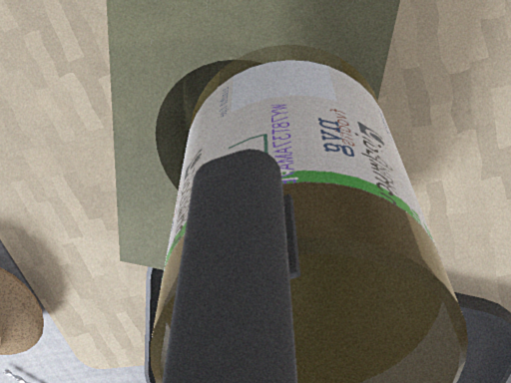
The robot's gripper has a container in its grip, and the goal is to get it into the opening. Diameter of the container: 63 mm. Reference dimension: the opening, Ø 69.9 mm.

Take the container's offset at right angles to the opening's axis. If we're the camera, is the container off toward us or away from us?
toward us
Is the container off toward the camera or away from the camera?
toward the camera
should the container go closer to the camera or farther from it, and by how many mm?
farther from the camera, 22.8 mm
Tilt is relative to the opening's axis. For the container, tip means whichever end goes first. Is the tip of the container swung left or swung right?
It's swung left.
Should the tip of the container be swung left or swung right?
It should be swung right.
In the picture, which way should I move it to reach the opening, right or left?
left
